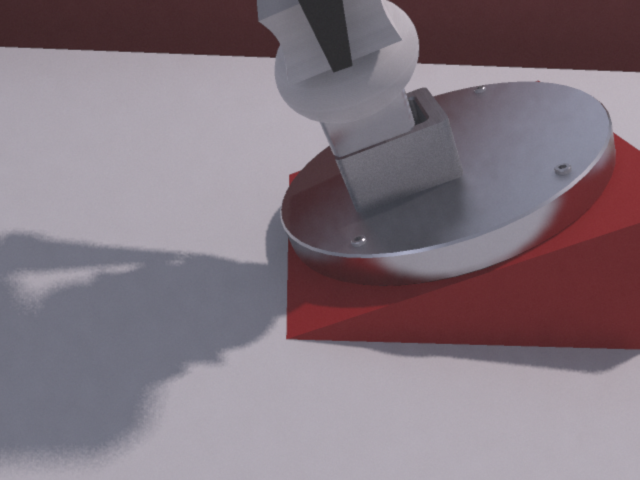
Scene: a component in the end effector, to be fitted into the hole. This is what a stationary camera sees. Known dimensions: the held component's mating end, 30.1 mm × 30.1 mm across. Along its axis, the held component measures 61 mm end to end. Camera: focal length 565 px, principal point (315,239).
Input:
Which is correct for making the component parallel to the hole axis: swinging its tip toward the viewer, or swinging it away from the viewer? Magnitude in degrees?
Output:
toward, 13.8°

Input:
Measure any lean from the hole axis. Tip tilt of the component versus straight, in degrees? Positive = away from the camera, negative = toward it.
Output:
+13.8°

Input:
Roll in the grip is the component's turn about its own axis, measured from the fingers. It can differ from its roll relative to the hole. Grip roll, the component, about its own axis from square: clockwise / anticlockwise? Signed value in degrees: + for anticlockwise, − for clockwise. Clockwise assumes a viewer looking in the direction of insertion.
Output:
0.0

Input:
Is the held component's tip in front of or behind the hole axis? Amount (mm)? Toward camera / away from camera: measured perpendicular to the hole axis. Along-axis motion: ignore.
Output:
in front, 19.0 mm

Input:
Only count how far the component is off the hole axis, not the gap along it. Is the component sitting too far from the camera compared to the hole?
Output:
No

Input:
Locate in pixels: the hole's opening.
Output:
(383,121)

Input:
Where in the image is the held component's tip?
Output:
(368,122)

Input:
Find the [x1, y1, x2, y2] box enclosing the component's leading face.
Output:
[327, 88, 414, 158]

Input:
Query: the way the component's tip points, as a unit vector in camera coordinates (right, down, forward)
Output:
[0.35, 0.65, 0.67]

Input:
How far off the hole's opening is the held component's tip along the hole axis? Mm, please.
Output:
8.8 mm

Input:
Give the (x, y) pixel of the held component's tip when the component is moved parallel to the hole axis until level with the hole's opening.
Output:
(375,143)

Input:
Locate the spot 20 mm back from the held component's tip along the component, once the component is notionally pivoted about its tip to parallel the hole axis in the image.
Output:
(349,70)
